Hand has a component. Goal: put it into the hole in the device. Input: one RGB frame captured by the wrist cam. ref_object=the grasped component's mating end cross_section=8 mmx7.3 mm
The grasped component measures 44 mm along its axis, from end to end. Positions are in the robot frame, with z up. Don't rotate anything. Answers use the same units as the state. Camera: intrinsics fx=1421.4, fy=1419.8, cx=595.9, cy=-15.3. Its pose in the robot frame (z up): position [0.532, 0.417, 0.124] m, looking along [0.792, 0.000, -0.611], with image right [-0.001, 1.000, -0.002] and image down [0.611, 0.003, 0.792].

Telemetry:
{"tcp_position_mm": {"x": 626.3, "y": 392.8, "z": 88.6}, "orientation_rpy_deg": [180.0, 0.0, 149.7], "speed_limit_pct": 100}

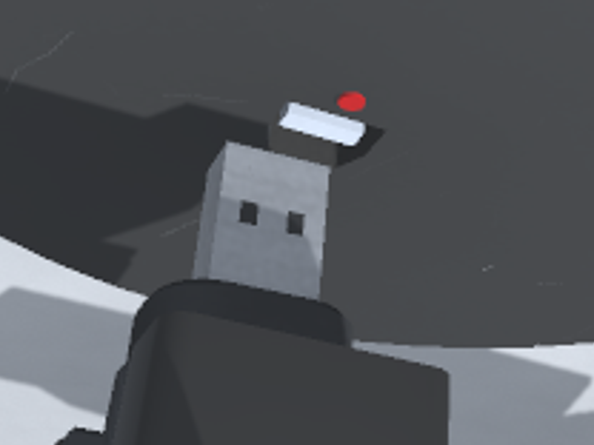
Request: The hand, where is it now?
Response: {"x": 626.3, "y": 392.8, "z": 88.6}
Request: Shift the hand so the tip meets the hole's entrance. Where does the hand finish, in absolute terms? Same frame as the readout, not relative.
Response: {"x": 629.0, "y": 396.2, "z": 83.6}
